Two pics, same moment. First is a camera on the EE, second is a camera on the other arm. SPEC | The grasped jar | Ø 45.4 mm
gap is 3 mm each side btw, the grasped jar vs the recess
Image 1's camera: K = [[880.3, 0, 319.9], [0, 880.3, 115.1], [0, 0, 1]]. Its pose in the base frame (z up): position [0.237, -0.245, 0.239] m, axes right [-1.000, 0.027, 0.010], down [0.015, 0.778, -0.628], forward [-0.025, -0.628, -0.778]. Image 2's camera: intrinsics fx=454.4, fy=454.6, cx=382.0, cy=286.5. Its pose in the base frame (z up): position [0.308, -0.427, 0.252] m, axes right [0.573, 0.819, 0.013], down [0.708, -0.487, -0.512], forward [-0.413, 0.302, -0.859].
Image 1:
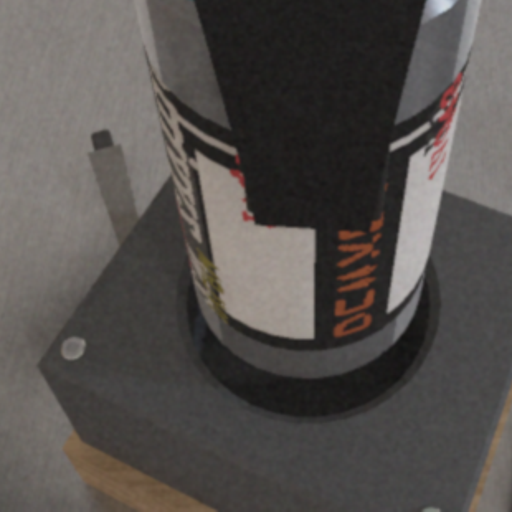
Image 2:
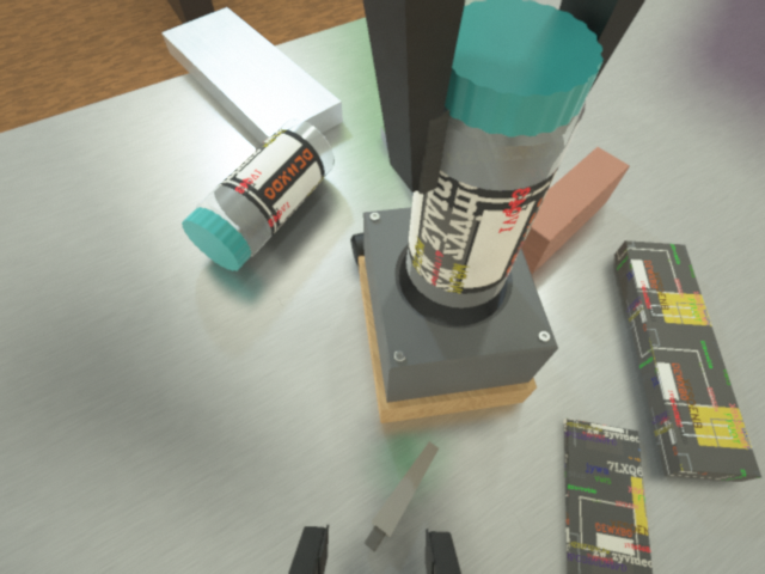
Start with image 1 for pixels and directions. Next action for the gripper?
It's lined up and straight, so guide it straight in.
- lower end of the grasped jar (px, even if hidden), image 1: (308, 274)
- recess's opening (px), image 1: (308, 292)
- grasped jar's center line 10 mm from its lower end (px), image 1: (308, 249)
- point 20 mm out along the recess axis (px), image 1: (308, 243)
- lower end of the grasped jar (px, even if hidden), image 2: (456, 265)
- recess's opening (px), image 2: (453, 275)
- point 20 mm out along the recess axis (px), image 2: (460, 250)
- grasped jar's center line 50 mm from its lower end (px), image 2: (477, 189)
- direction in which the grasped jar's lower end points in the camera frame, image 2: [-0.01, 0.51, 0.86]
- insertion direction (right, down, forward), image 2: [-0.01, 0.51, 0.86]
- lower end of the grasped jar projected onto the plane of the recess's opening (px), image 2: (453, 275)
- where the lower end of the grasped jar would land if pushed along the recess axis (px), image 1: (308, 292)
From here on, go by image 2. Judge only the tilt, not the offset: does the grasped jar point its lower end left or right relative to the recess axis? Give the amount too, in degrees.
0.0 degrees
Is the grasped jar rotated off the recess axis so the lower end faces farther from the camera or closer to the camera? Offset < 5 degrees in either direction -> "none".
none
